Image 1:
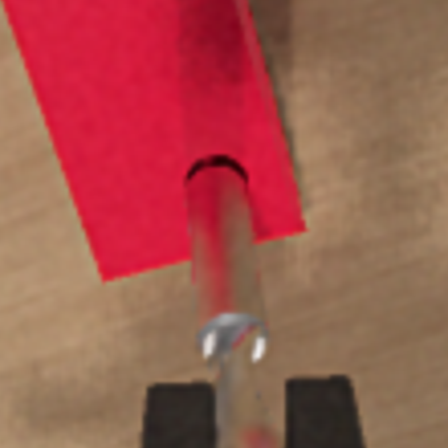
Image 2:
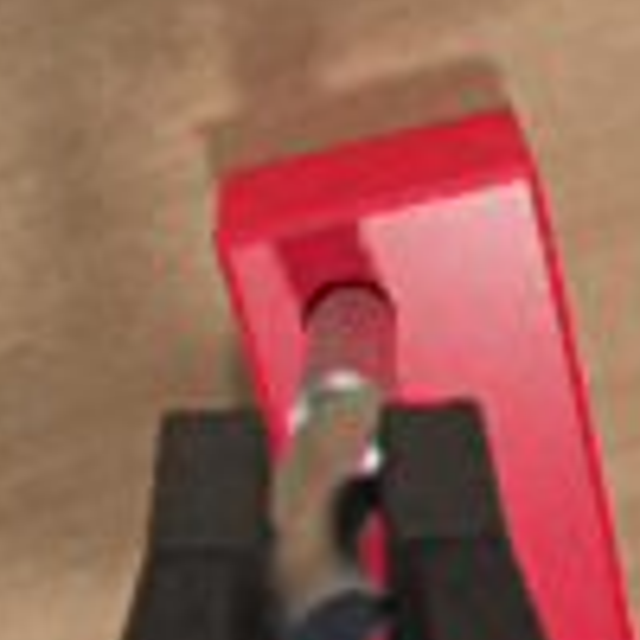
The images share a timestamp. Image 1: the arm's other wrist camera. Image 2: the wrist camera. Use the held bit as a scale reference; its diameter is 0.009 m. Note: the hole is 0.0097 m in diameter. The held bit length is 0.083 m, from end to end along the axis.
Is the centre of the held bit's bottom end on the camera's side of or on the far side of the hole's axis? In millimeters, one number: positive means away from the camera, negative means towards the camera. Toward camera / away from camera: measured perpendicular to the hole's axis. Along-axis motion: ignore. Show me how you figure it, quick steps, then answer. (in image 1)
Image 1: leading end at (215, 189), hole at (216, 184)
Image 2: leading end at (352, 330), hole at (349, 322)
Let g be the gap along the axis, d the offset away from image 1's camera, and s the offset to the right in image 1
s ≈ -0.2 mm
In image 1 it looks 0.8 mm out along the axis: 0.37 g + 0.93 d = 0.8
In image 2 it looks 0.8 mm out along the axis: 0.36 g - 0.93 d - 0.03 s = 0.8
Solving: g = 2.2 mm, d = 0.0 mm
Answer: 0.0

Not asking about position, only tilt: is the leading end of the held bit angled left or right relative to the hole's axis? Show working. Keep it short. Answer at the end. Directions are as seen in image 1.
Leading end at (215, 189)
50 mm back along its center line: (242, 415)
If it were straight, that would be at (222, 358)
The difference has a component of 17.5 px right
At about 8.98 px/mm, that's 17.5 / 8.98 = 1.9 mm
Its rear end leans asin(1.9 / 50) = 2° that way, so its leading end points left
Answer: left

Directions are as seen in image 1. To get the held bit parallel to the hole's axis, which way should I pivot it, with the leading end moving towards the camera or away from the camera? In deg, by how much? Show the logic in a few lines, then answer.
If it were straight, the held bit would be seen about 22° from end-on
It's seen about 31° from end-on
Its rear end leans 31 - 22 = 9° away from the camera, so its leading end points towards the camera
Answer: away, 9 degrees
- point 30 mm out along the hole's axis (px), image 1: (220, 271)
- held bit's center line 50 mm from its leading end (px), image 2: (337, 477)
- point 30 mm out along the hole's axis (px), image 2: (356, 450)
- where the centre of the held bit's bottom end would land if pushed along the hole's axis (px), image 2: (352, 322)
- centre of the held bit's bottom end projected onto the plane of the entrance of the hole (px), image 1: (215, 184)
